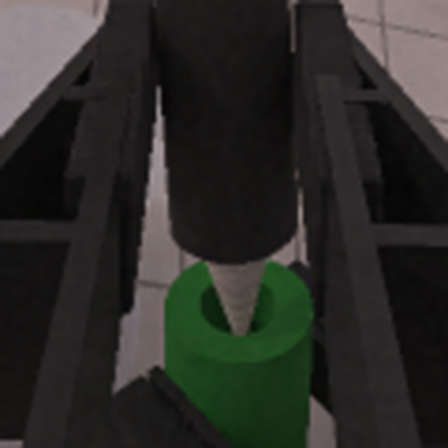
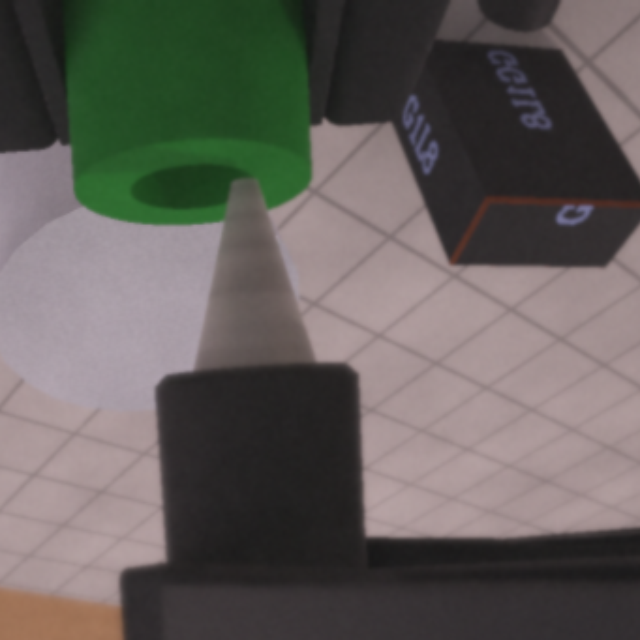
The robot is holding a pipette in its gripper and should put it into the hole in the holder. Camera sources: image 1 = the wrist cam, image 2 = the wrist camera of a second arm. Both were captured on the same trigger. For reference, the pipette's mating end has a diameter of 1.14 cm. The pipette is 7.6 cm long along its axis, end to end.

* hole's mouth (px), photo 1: (238, 304)
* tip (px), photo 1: (240, 330)
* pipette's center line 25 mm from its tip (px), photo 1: (231, 173)
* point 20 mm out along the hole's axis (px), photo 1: (240, 189)
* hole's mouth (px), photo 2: (192, 188)
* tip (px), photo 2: (244, 182)
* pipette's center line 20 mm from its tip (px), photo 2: (256, 408)
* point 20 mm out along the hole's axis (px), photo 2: (205, 399)
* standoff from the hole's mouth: 2 mm
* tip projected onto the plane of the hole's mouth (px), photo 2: (243, 164)
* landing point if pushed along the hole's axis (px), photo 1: (240, 338)
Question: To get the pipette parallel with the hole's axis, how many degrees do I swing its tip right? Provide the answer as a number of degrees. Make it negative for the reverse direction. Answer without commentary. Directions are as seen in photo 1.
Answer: -4
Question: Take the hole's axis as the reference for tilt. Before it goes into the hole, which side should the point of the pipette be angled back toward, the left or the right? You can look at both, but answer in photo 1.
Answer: It should be angled back toward the left.
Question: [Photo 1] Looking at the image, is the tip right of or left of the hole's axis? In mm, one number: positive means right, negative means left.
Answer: 0
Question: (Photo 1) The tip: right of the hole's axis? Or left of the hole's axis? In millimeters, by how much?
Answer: 0 mm
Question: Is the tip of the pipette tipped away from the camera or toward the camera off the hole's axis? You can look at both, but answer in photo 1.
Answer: toward
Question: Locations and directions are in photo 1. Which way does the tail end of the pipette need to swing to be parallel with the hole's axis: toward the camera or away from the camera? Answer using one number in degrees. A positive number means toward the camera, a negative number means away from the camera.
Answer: 3
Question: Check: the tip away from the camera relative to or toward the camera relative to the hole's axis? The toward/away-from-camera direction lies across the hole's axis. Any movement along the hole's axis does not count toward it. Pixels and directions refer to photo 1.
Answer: toward
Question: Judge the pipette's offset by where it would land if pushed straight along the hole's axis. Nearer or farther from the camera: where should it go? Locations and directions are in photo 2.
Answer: farther
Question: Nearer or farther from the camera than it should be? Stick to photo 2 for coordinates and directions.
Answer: nearer
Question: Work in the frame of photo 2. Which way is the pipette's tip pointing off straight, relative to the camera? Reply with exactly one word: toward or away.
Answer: toward
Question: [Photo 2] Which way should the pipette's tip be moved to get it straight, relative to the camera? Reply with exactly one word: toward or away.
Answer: away
